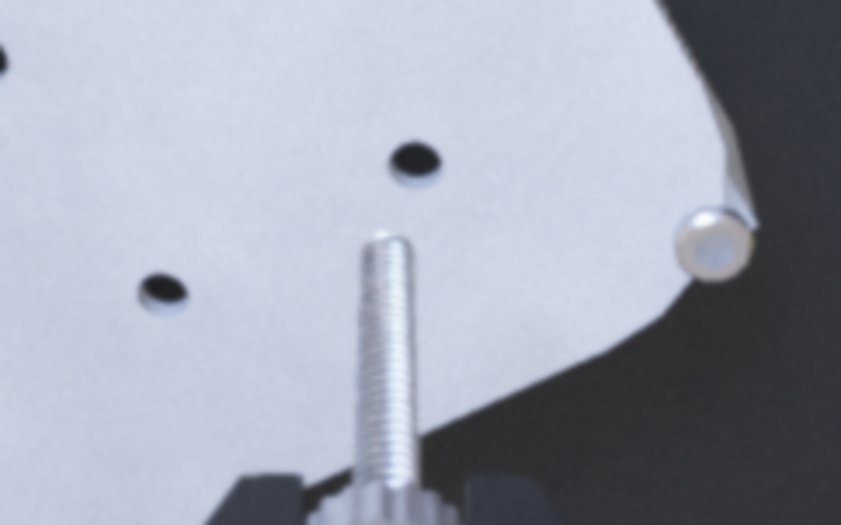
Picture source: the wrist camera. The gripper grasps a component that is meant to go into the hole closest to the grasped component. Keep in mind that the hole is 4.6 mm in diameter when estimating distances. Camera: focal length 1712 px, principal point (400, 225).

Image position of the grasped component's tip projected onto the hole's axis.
(401, 301)
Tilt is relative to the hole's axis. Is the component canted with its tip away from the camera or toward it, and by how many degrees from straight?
Tip toward the camera, 3°
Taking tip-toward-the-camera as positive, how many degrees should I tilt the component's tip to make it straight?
-3 degrees
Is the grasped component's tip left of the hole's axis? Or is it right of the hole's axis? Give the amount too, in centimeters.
0.13 cm left
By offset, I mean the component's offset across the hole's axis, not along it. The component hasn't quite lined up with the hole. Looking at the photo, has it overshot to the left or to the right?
It has overshot to the left.
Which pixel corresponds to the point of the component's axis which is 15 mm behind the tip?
(386, 383)
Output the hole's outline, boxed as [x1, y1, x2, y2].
[388, 141, 442, 190]
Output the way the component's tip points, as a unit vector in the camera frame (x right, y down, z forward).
[0.00, -0.54, 0.84]
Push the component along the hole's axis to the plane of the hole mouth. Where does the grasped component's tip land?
(404, 121)
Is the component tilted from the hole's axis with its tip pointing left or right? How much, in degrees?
4° left
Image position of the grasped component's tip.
(387, 252)
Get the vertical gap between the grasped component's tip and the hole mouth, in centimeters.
2.10
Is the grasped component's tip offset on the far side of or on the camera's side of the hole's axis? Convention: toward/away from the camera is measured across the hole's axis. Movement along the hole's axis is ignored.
Camera's side
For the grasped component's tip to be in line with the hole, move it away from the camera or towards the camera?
Away
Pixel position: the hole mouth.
(415, 165)
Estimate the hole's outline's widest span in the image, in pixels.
55
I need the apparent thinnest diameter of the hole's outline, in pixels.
49
